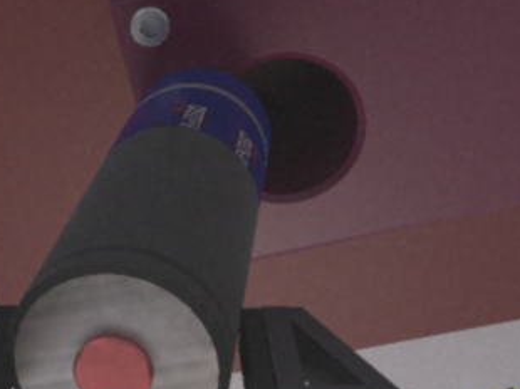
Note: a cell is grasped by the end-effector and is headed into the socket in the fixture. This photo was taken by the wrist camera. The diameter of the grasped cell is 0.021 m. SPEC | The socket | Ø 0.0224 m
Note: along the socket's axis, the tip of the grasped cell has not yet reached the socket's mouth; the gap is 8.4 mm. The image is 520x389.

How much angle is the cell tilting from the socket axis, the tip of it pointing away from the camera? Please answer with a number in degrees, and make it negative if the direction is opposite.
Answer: 2.6
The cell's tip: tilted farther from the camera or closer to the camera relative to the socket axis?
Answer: Farther
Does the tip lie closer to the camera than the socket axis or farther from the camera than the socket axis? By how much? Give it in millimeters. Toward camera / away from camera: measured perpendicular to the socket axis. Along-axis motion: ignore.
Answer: Closer, 3.5 mm
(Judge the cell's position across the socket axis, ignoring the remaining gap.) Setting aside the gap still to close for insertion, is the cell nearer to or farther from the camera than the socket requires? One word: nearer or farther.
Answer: nearer
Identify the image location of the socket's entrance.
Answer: (284, 130)
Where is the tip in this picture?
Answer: (199, 136)
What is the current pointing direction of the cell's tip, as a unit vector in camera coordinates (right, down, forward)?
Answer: [0.21, -0.44, 0.88]
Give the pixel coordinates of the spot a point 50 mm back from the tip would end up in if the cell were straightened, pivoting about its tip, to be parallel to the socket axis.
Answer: (195, 292)
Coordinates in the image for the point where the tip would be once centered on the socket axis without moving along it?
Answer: (288, 149)
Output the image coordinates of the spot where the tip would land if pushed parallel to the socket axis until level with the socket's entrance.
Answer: (199, 118)
